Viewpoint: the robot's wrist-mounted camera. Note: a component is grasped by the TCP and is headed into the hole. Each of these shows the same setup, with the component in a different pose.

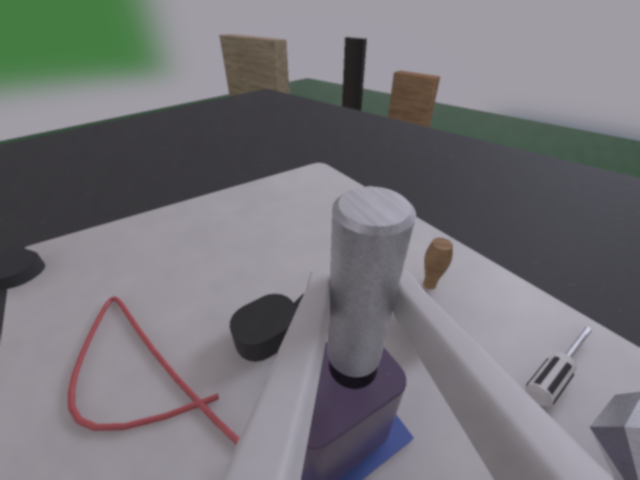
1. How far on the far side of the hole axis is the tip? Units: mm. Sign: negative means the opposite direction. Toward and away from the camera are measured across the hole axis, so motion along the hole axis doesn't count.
-5.1
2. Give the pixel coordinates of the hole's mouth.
(352, 364)

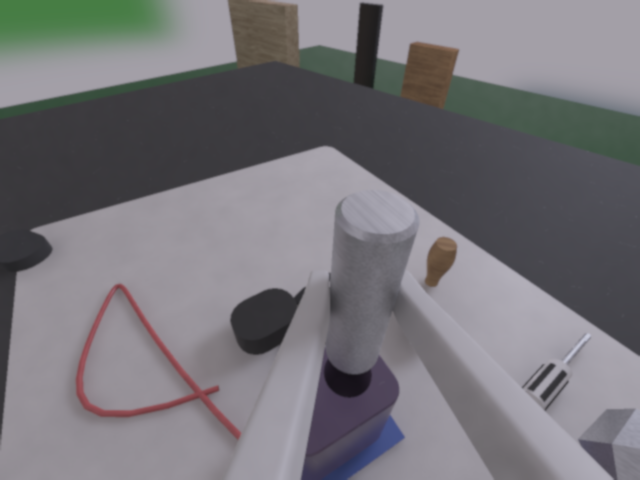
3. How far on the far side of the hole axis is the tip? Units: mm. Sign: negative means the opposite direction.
0.1
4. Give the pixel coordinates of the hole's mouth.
(347, 372)

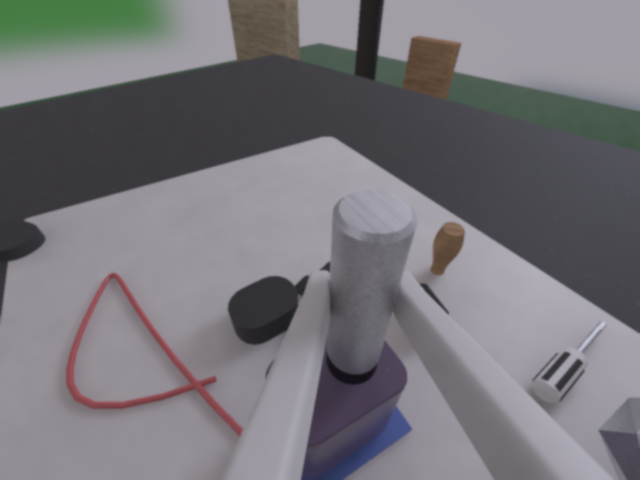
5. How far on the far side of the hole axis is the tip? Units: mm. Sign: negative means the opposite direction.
0.2
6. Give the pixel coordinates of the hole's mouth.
(351, 358)

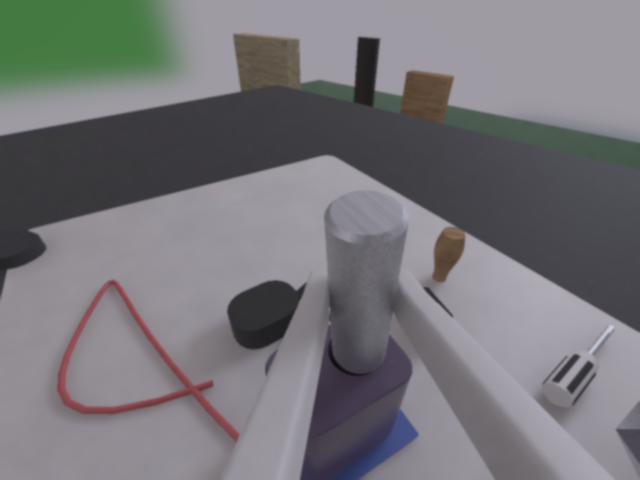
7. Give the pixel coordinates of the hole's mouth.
(354, 350)

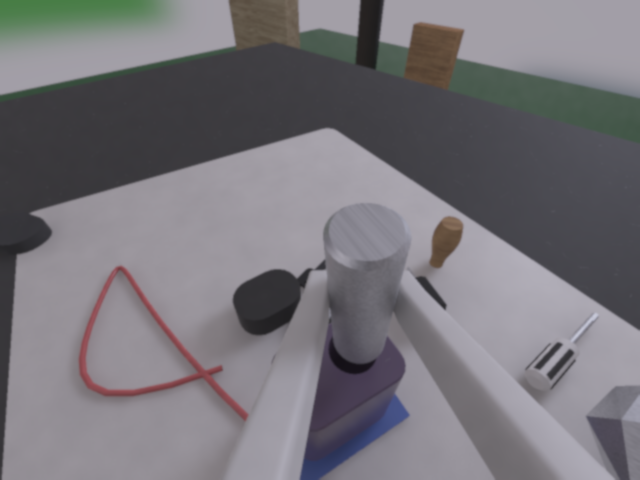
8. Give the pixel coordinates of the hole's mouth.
(352, 349)
